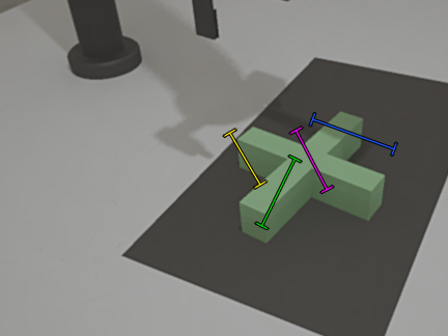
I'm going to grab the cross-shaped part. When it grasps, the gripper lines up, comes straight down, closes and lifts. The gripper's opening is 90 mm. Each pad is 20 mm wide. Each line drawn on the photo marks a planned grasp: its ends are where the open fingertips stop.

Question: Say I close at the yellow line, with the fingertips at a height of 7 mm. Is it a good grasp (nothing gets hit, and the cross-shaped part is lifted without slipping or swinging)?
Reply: No.
